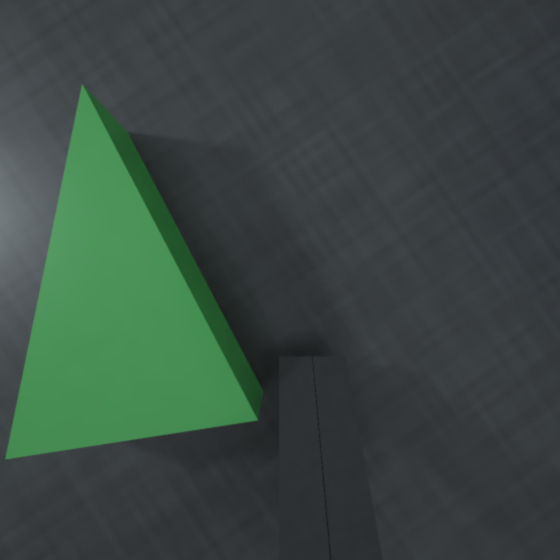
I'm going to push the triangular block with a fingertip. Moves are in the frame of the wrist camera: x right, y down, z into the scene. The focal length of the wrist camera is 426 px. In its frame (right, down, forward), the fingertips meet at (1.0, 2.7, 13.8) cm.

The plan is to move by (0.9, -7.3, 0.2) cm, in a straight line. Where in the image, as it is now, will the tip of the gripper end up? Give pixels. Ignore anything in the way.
(337, 141)

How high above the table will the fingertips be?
1.3 cm

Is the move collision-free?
Yes.

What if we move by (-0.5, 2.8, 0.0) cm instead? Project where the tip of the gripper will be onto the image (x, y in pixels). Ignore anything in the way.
(294, 451)
